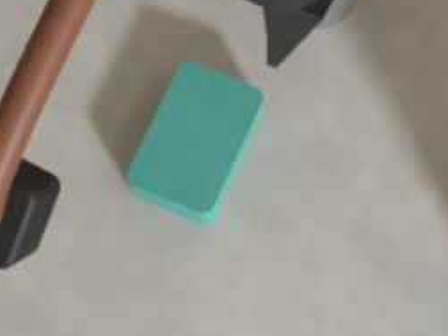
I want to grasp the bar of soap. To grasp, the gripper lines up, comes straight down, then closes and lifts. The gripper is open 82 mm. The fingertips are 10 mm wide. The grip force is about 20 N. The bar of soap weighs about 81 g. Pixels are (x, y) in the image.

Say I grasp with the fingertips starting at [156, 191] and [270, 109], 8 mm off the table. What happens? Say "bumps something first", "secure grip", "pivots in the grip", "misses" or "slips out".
bumps something first
